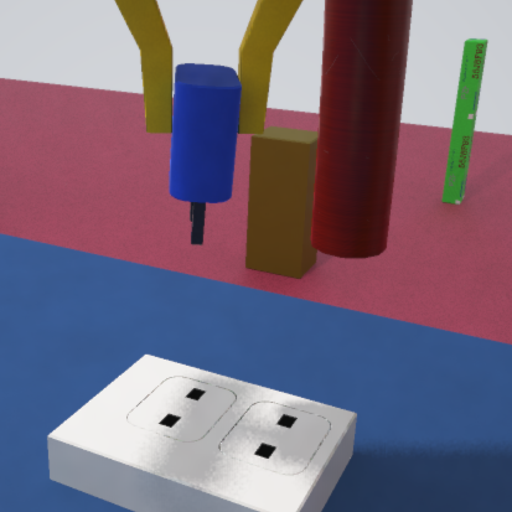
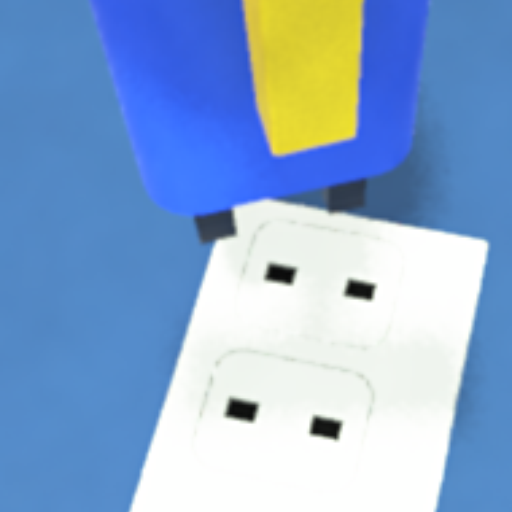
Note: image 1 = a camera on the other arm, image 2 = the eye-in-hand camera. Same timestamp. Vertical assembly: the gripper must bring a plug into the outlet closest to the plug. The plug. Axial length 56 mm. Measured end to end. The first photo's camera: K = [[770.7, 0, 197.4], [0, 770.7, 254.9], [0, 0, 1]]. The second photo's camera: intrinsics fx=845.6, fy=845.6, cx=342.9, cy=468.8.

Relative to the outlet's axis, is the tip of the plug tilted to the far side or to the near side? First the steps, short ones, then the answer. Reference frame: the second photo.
If it were straight, the plug would be seen about 35° from end-on
It's seen about 38° from end-on
Its top leans 38 - 35 = 3° to the far side, so its tip points to the near side
So: Near side

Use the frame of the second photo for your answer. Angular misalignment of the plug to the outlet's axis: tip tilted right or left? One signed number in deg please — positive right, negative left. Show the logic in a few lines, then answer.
Tip at [280, 217]
10 mm back along its center line: [277, 177]
If it were straight, that would be at [276, 180]
The difference has a component of 1.5 px right
At about 6.36 px/mm, that's 1.5 / 6.36 = 0.2 mm
Its top leans asin(0.2 / 10) = 1° that way, so its tip points left
So: -1

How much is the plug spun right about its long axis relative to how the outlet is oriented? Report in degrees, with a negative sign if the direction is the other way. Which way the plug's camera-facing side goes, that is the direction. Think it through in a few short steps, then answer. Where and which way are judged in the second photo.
Across its tip, its midline runs from [198, 236] to [361, 199]
Matched to the outlet, that would run from [199, 202] to [362, 234]
So it's rolled about 29° right
So: 29

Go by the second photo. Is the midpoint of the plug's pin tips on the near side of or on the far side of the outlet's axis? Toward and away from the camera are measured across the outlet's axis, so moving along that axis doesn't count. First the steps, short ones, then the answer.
The second photo: tip at [280, 217], outlet at [283, 419]
The first photo: tip at [195, 230], outlet at [183, 406]
Let g be the gap along the axis, d the offset away from the second photo's camera, and s the offset to the right in the second photo
s ≈ 5.4 mm
In the second photo it looks 33.4 mm out along the axis: 0.38 g + 0.93 d - 0.03 s = 33.4
In the first photo it looks 62.6 mm out along the axis: 0.84 g - 0.06 d - 0.54 s = 62.6
Solving: g = 78.3 mm, d = 4.1 mm
So: Far side
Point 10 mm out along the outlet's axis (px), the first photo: [183, 385]
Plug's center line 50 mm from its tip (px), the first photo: [206, 91]
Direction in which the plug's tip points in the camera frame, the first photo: [-0.07, 0.91, 0.40]
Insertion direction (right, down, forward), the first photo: [-0.02, 0.93, 0.37]
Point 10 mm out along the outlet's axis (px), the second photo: [280, 403]
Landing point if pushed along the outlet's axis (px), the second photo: [302, 400]
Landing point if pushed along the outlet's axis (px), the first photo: [192, 415]

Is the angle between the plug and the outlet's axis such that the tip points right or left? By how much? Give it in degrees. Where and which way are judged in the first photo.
Left, 3°

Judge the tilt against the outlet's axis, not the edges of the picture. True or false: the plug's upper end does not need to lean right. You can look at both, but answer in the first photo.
true
